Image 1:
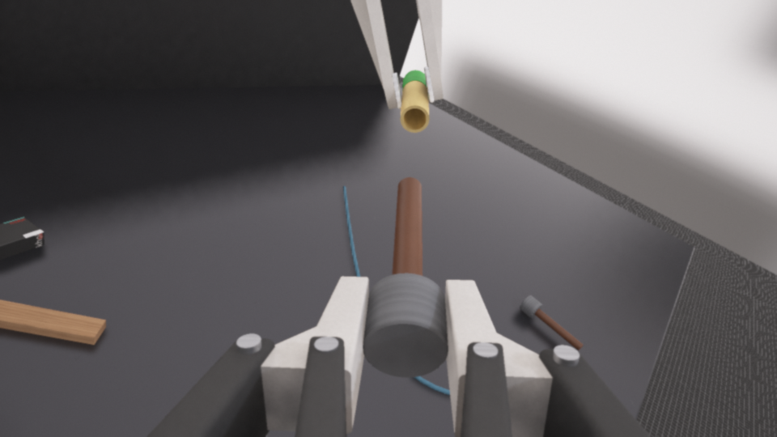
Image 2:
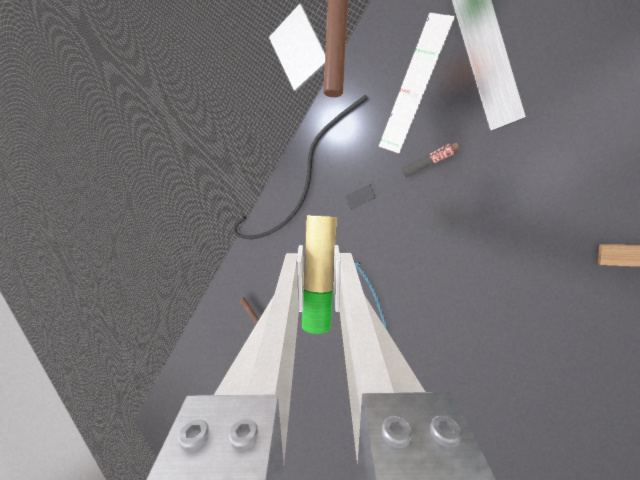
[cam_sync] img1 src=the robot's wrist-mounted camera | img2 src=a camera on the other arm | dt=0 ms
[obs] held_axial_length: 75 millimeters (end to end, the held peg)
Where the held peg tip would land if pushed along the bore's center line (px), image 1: x=411, y=126

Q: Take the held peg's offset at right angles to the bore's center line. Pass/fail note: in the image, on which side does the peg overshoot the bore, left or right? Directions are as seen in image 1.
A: Left

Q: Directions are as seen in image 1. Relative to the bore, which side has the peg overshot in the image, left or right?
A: Left
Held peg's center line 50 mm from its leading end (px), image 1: x=407, y=280

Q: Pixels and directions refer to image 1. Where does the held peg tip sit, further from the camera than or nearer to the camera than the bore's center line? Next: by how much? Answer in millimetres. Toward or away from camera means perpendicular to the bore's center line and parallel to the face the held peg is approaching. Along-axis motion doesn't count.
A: Further, 3.6 mm

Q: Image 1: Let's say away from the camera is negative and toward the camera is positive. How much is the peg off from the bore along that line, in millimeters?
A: -3.6 mm
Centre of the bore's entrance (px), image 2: x=321, y=216
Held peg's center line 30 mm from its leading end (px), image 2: x=337, y=20
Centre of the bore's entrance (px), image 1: x=414, y=119
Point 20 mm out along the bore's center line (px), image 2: x=324, y=170
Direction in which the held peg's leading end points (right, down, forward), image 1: [0.05, -0.57, 0.82]
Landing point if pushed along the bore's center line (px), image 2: x=326, y=216
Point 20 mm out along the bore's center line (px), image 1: x=414, y=138
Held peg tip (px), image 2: x=333, y=93
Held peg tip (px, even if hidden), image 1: x=409, y=186

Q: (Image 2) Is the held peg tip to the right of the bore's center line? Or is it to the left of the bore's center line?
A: Right

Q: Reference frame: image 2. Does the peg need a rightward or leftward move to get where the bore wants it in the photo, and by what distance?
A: Leftward, 2.1 mm

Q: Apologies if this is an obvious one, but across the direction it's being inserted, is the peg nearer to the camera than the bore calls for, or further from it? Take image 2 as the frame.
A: further
